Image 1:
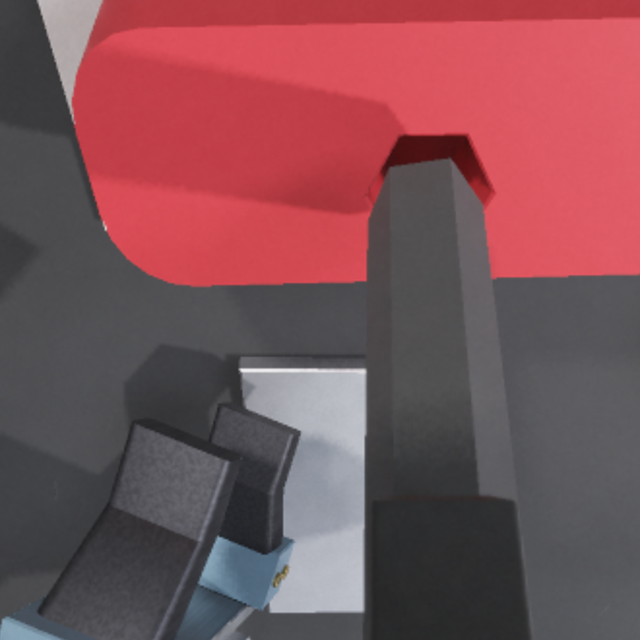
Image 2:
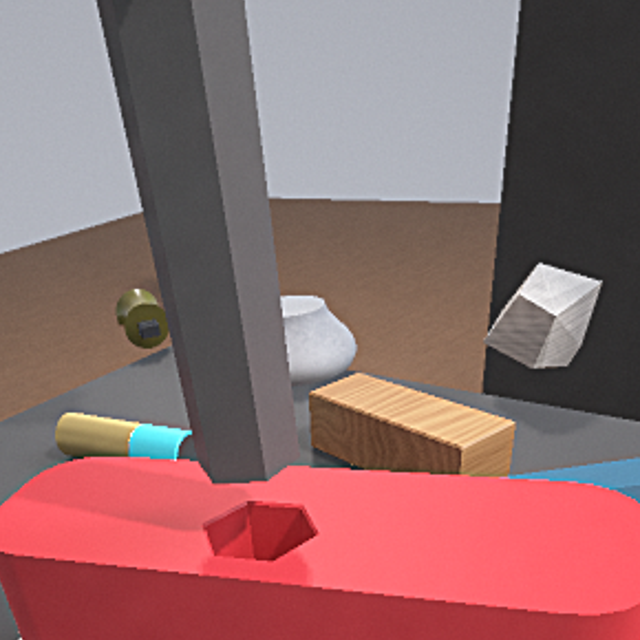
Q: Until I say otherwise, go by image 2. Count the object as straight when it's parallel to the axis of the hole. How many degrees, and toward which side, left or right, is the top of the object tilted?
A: 3 degrees, left
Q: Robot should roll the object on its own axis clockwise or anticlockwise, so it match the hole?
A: clockwise
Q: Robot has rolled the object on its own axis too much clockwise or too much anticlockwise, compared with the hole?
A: anticlockwise
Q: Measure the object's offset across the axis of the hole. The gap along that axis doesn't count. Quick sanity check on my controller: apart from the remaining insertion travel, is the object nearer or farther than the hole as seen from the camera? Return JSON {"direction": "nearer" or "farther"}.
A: {"direction": "farther"}
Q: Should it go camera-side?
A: Yes.
